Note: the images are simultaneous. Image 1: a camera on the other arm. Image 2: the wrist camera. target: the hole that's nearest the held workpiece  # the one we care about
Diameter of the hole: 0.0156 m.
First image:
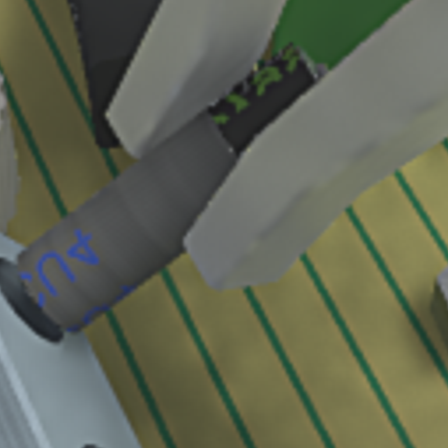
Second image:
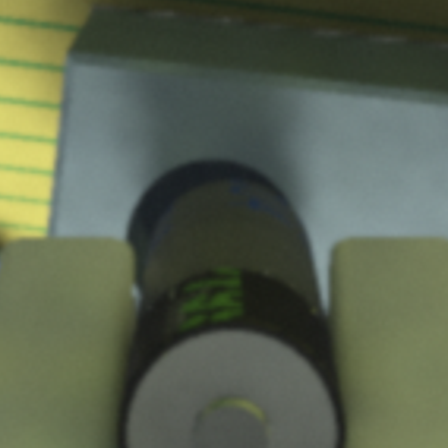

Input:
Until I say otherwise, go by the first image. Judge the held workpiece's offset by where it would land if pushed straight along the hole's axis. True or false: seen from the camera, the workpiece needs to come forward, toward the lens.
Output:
False

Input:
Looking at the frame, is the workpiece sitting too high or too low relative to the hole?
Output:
Too low
